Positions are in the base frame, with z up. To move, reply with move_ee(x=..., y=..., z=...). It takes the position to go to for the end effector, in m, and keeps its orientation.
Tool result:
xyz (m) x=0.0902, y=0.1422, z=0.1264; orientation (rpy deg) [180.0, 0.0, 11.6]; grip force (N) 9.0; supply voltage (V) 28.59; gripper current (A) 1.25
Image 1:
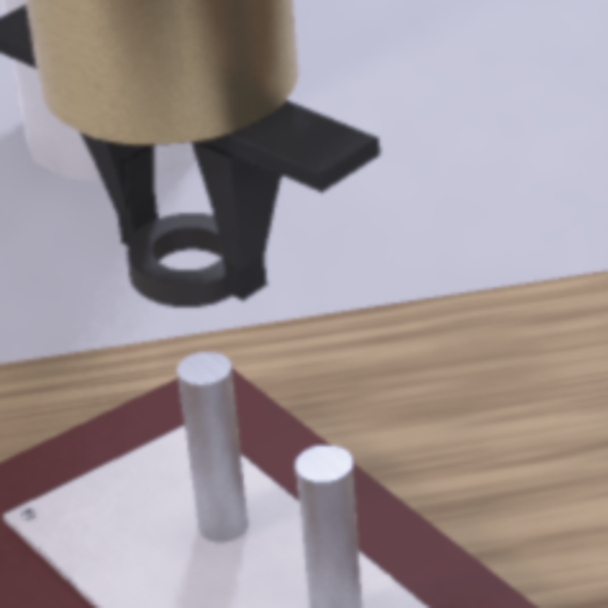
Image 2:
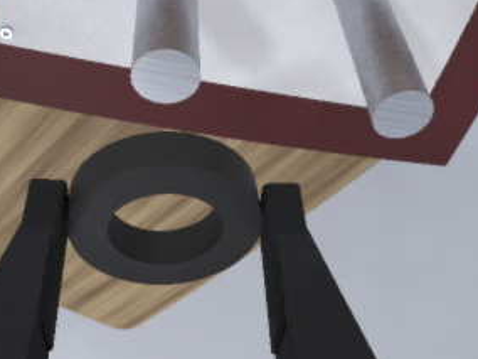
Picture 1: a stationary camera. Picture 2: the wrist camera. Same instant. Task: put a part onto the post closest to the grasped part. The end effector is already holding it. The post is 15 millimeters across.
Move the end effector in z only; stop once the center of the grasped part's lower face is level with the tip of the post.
move_ee(x=0.0902, y=0.1422, z=0.0932)
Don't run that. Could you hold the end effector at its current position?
move_ee(x=0.0902, y=0.1422, z=0.1264)
